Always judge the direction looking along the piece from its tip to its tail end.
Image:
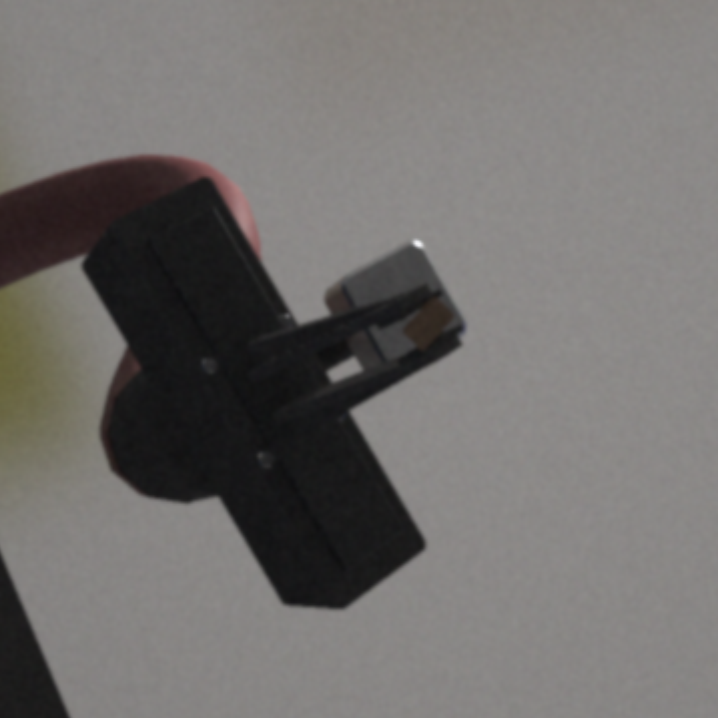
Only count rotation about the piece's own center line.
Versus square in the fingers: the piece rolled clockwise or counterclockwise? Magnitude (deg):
16.6 degrees counterclockwise
